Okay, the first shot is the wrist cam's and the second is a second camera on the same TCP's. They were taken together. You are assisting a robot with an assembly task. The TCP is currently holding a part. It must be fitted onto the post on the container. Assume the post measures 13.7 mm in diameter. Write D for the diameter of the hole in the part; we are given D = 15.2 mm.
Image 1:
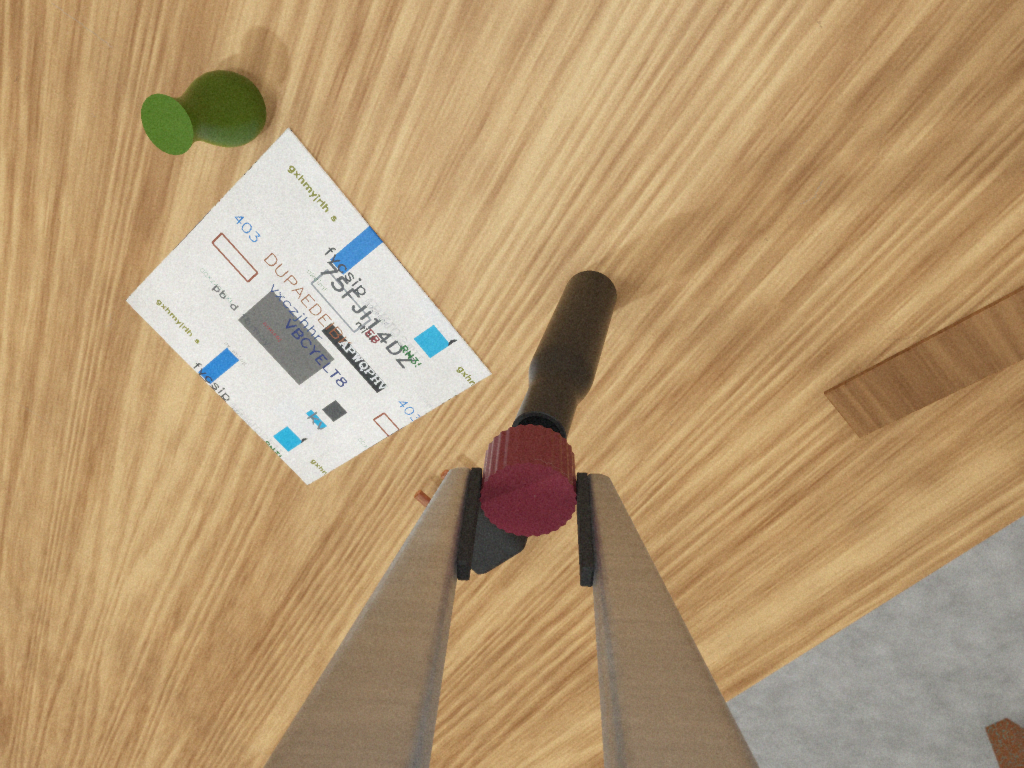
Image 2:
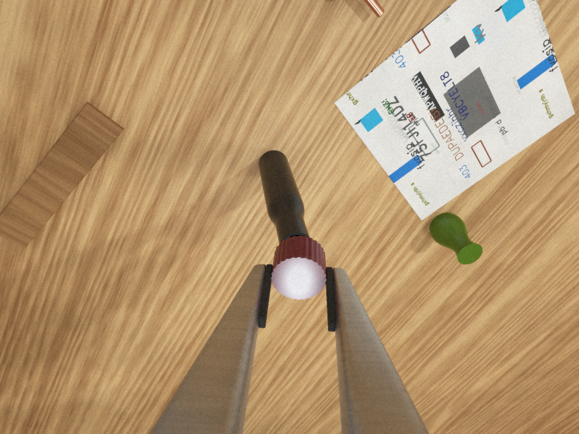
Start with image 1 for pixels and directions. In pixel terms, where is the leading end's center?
[529, 460]

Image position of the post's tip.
[538, 435]

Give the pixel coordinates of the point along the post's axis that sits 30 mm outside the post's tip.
[507, 518]

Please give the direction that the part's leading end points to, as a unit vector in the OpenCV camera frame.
[0.05, -0.52, 0.85]

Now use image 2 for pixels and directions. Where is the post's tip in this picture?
[295, 245]

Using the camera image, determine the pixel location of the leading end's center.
[299, 256]

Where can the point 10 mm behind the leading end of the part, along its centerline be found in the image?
[299, 272]

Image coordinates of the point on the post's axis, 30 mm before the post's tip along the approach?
[309, 294]

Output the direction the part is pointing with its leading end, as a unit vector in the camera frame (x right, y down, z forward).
[0.05, -0.52, 0.85]

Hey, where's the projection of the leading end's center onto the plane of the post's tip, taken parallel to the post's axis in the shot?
[296, 243]

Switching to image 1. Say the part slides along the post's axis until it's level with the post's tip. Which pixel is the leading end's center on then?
[538, 438]

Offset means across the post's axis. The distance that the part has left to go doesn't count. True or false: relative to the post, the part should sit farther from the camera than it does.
False

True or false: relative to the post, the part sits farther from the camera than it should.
True

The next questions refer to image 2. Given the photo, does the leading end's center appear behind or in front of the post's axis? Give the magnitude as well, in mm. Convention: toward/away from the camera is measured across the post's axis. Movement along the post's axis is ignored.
0.9 mm in front

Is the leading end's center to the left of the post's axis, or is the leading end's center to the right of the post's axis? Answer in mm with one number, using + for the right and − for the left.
0.3
